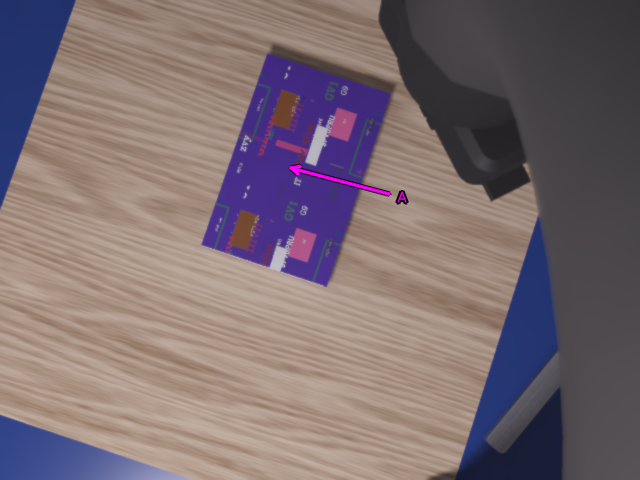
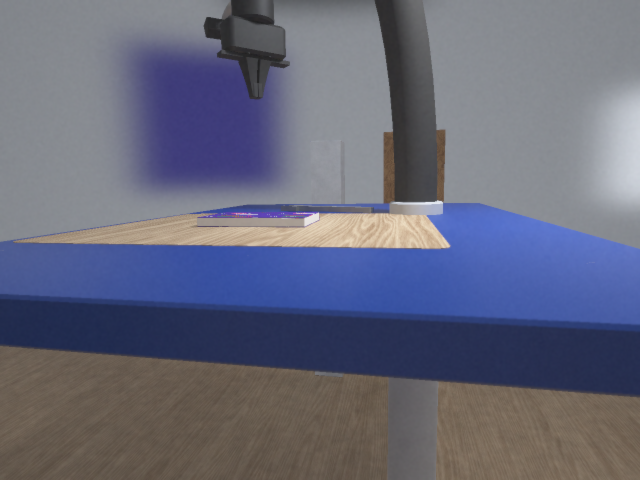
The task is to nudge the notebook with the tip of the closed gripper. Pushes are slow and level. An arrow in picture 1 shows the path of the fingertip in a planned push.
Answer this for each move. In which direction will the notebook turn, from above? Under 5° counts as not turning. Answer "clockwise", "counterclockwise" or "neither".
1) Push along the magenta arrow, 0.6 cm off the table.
neither
